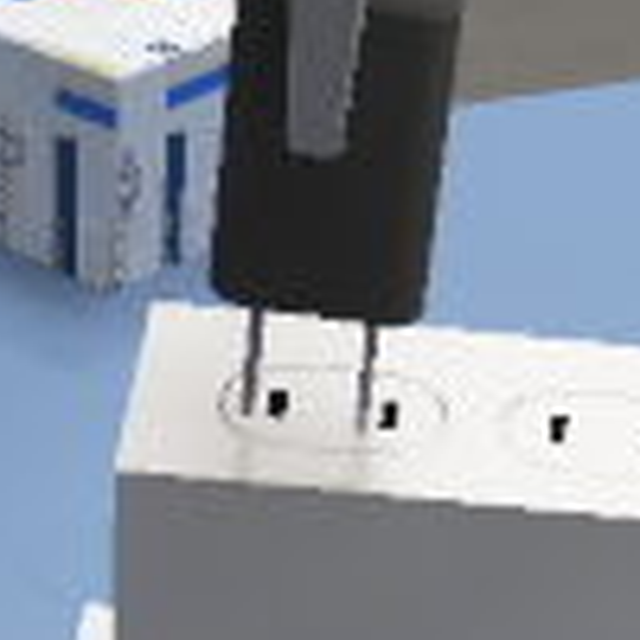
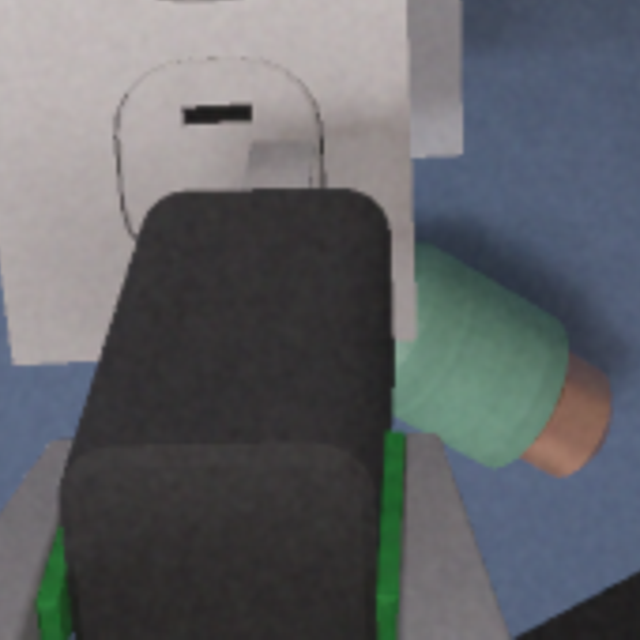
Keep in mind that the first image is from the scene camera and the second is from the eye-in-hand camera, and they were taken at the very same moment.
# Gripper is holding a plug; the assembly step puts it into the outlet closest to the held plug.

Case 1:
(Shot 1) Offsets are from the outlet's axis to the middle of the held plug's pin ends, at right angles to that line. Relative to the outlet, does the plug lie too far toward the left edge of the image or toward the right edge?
It lies too far toward the left edge.

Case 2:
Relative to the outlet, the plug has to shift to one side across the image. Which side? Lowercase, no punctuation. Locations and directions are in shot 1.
right

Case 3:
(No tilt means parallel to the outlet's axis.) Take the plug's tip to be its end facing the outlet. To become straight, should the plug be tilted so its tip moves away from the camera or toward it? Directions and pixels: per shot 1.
It should be tilted so its tip moves away from the camera.

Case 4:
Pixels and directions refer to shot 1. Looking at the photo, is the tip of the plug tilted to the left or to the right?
To the left.

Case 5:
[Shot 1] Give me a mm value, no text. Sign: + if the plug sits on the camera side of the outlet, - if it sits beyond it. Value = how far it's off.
6.4
